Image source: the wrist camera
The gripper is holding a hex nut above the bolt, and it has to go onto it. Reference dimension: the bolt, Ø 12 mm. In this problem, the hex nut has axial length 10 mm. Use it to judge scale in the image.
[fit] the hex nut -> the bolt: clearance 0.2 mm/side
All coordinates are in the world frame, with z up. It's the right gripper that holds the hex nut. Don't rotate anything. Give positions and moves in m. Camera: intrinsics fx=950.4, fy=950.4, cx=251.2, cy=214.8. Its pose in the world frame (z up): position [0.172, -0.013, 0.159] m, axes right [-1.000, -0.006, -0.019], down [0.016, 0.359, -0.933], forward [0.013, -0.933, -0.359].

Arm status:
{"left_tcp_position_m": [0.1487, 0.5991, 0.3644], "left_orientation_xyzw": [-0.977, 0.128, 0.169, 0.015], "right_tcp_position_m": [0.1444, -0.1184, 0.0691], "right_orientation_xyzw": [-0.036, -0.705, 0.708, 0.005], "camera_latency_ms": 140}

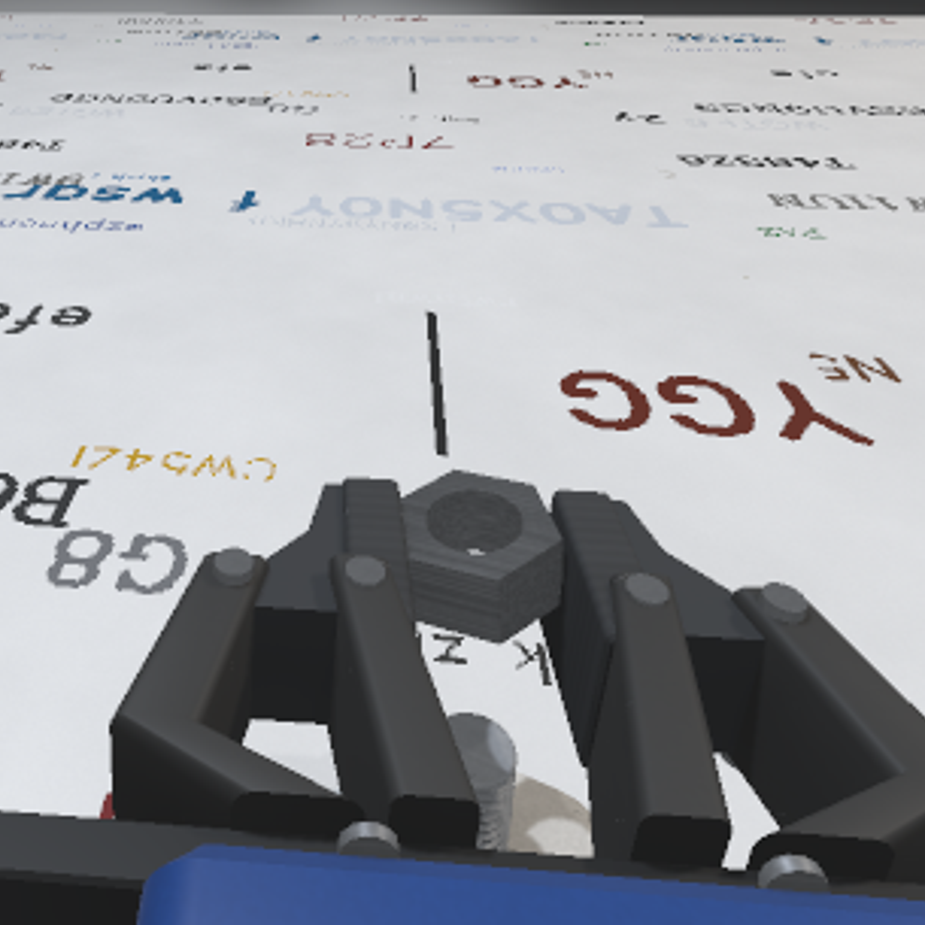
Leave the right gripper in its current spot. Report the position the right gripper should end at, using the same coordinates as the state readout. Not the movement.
[0.1444, -0.1184, 0.0691]
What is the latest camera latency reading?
140 ms
